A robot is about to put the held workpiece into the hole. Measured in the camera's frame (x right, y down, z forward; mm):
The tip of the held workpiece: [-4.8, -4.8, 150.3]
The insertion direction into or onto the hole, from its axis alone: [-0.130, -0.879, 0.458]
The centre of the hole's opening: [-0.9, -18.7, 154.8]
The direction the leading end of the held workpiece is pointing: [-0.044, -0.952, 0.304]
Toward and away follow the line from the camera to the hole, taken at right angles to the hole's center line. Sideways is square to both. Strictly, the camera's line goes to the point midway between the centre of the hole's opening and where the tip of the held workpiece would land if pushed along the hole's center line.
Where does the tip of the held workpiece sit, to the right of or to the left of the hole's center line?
Left
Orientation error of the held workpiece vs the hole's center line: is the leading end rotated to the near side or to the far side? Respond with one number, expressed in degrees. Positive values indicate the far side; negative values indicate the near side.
-10
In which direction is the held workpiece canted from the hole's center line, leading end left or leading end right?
Right
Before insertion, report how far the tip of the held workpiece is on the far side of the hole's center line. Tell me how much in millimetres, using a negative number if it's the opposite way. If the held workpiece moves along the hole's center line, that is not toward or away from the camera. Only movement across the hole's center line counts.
2
